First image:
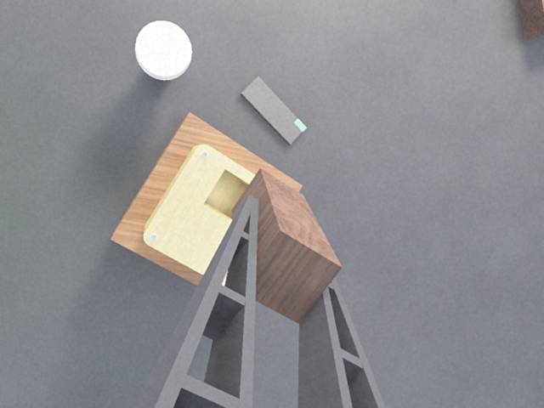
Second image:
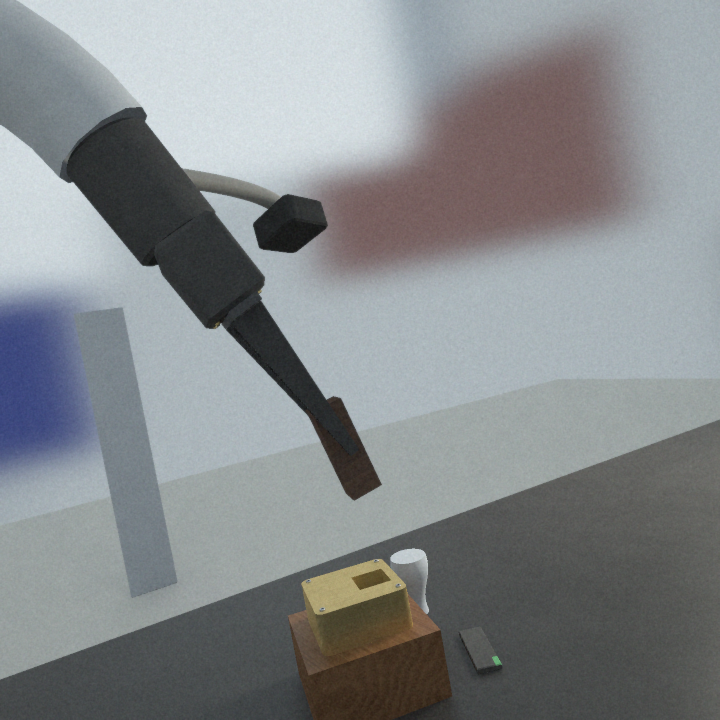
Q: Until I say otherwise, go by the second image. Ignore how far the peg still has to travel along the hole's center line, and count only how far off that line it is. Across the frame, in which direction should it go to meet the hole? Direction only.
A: left
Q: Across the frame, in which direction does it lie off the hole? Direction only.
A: right
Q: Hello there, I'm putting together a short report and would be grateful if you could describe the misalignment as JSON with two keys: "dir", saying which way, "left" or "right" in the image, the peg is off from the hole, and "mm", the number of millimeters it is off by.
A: {"dir": "right", "mm": 7}
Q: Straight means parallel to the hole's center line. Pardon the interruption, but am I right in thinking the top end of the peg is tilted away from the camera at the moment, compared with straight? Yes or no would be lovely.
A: No
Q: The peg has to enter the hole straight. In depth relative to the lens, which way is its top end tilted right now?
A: Toward the lens
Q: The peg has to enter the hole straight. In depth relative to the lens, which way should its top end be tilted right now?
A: Away from the lens
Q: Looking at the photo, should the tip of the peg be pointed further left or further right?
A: It should be pointed further left.
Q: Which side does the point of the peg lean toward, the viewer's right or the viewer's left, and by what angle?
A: The viewer's right, 15°
